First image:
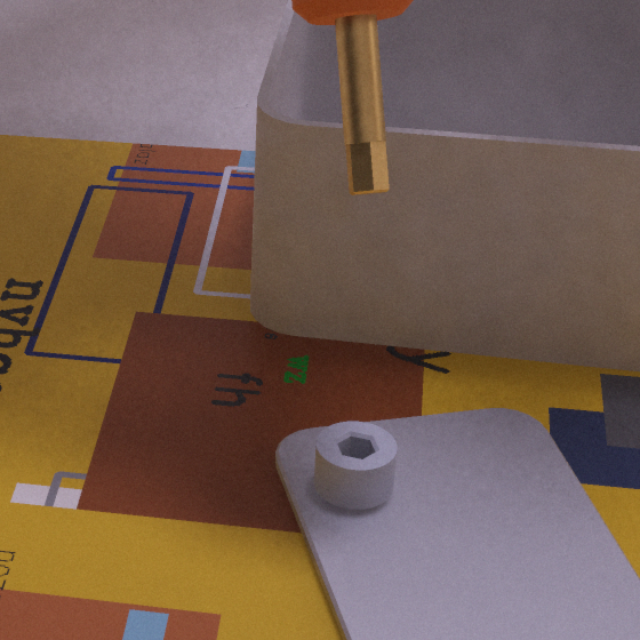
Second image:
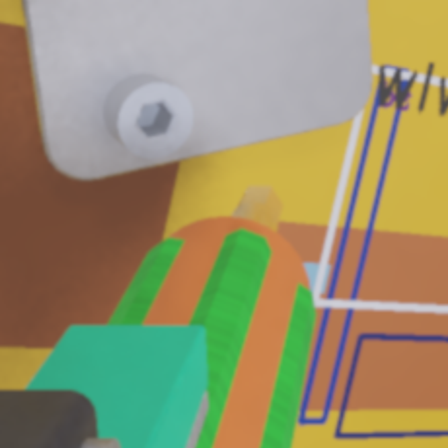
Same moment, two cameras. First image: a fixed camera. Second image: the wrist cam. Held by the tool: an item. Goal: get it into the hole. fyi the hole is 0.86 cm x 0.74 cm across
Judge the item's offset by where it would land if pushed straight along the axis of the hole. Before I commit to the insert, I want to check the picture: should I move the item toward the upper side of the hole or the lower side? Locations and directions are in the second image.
Move it toward the upper side in the picture.
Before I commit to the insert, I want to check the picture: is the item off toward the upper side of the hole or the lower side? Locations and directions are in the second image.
It's off toward the lower side in the picture.
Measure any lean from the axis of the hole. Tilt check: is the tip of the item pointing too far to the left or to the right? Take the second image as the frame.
right
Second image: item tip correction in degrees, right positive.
-32
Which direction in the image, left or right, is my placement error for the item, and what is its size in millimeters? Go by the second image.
Left, 2.5 mm
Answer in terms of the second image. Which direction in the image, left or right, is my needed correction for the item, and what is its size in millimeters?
Right, 2.5 mm
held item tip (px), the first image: (369, 193)
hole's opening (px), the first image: (356, 445)
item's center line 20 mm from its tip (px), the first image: (361, 93)
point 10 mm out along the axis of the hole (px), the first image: (359, 408)
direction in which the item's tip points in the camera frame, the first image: [0.08, 1.00, 0.04]
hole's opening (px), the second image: (156, 120)
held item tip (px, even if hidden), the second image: (261, 204)
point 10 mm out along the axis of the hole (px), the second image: (172, 131)
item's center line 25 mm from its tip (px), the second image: (240, 259)
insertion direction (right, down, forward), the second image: [-0.53, -0.21, 0.82]
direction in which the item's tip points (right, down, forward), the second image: [0.00, -0.26, 0.97]
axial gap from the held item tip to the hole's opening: 61.5 mm
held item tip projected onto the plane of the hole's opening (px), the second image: (145, 125)
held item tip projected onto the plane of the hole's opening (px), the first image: (350, 438)
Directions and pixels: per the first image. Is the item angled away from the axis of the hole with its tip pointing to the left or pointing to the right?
right
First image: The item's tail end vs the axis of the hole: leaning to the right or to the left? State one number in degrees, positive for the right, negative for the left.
-9
